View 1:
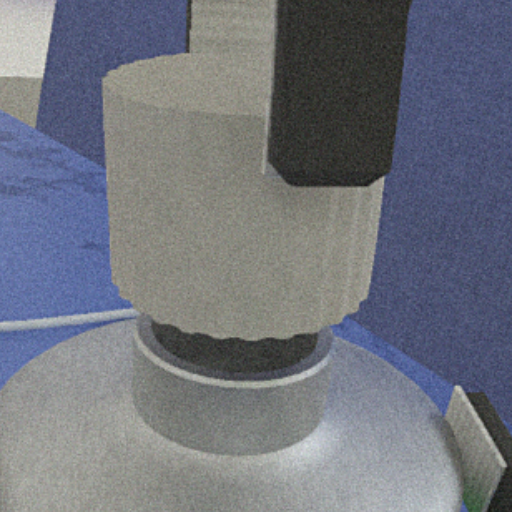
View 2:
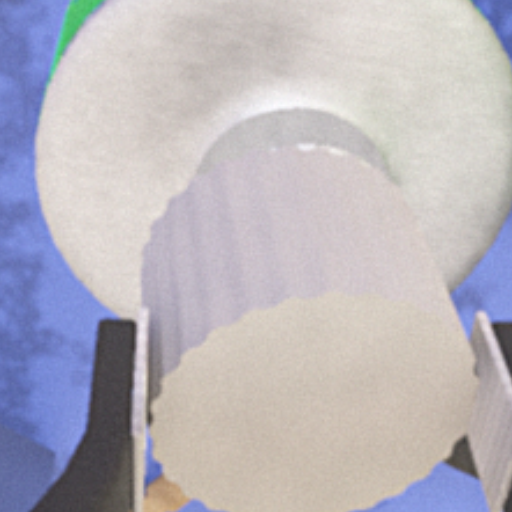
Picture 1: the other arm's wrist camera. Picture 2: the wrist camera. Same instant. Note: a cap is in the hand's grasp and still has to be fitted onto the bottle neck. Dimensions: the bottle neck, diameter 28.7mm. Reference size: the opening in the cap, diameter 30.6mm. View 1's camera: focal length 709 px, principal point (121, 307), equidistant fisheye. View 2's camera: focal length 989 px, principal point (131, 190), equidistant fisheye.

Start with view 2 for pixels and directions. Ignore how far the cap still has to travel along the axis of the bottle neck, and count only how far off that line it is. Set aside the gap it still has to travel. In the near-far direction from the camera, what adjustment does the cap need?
Move it farther from the camera.
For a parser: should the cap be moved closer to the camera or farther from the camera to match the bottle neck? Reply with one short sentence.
It should be moved farther from the camera.
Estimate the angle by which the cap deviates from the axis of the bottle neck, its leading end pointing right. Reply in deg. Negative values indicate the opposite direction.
-2
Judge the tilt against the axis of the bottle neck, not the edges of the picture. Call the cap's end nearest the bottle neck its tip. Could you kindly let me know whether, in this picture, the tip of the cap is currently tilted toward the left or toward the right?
The tip is tilted toward the left.
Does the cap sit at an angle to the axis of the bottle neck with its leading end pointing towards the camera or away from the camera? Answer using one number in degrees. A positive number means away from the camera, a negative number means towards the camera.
-3
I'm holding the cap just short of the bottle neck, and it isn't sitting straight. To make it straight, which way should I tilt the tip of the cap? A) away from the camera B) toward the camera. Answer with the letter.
A
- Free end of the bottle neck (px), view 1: (235, 327)
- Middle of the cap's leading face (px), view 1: (240, 268)
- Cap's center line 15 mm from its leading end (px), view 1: (245, 166)
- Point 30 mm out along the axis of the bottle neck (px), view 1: (251, 114)
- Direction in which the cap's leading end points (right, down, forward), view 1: [0.04, 0.86, 0.52]
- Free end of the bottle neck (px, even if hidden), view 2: (299, 240)
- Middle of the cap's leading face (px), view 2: (282, 266)
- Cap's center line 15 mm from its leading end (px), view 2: (300, 346)
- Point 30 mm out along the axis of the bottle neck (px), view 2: (328, 393)
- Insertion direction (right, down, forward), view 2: [0.03, -0.52, 0.86]
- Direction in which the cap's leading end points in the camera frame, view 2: [-0.02, -0.56, 0.83]
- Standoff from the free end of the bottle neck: 8 mm
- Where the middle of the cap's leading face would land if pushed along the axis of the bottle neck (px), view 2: (276, 233)
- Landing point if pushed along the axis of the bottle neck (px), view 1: (236, 316)
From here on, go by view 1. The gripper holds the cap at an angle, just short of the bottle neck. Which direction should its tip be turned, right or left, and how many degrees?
Left, 2 degrees
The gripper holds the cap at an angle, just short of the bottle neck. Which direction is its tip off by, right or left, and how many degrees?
Right, 2 degrees
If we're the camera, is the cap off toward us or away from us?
away from us
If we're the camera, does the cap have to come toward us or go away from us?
toward us
